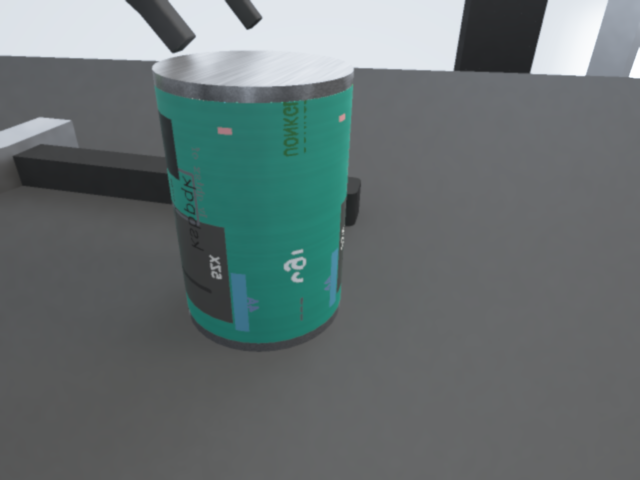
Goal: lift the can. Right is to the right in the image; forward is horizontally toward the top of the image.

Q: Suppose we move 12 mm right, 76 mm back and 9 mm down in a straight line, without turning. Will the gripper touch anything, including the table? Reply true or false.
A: true
